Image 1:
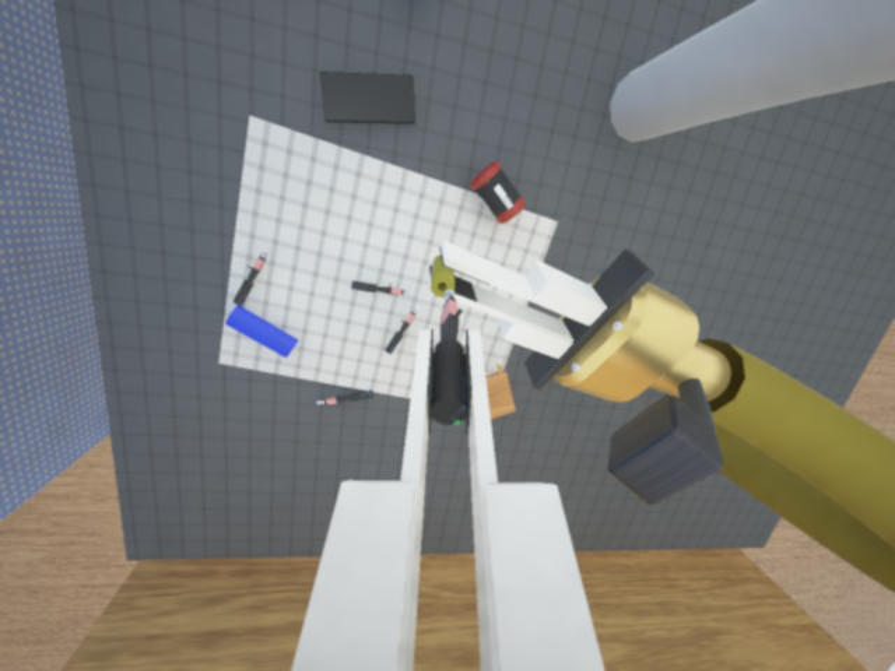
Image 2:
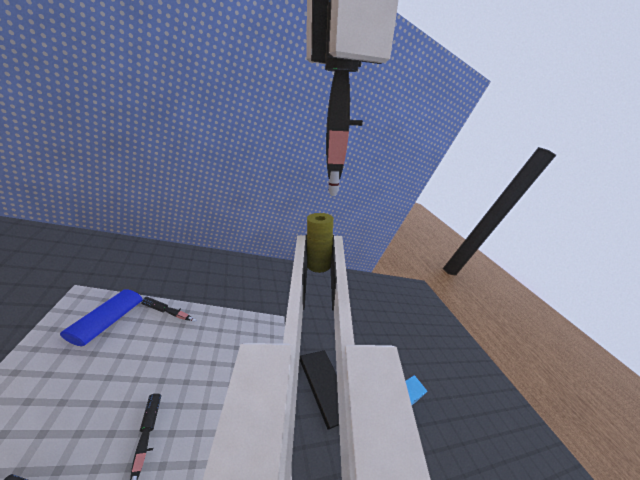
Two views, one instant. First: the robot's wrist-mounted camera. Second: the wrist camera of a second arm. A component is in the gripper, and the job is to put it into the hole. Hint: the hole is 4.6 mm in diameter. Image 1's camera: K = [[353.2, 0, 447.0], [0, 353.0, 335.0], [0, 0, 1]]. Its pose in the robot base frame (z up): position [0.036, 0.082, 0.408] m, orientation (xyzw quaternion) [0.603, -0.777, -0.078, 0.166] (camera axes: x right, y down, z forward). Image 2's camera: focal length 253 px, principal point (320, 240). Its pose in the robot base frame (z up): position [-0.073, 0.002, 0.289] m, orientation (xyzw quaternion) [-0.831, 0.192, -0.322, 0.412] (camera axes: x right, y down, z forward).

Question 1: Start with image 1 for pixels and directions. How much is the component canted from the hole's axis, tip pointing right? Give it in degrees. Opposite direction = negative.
0
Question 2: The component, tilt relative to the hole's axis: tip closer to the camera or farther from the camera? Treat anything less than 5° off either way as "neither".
neither
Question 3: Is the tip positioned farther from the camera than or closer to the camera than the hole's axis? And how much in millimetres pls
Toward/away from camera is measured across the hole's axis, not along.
closer, 4 mm
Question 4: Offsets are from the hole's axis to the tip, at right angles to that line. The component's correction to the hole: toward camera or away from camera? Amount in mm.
Away from camera, 4 mm.
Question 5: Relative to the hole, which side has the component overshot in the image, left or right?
Right
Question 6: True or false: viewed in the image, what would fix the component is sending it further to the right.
False
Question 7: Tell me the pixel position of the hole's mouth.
(442, 287)
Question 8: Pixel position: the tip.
(449, 291)
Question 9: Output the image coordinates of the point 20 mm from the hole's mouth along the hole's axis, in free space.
(441, 311)
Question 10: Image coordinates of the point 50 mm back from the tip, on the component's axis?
(449, 370)
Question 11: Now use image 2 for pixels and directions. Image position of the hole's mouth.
(320, 217)
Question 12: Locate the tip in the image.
(333, 195)
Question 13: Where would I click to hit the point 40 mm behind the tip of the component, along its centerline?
(341, 71)
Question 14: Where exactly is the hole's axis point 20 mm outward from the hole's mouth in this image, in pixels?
(321, 168)
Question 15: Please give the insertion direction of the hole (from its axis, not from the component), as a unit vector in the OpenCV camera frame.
[-0.02, 0.88, 0.48]
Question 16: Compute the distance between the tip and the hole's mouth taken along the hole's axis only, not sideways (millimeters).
10 mm
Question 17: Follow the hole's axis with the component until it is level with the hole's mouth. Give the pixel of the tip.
(331, 219)
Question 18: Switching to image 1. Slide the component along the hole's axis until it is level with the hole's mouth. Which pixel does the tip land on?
(449, 280)
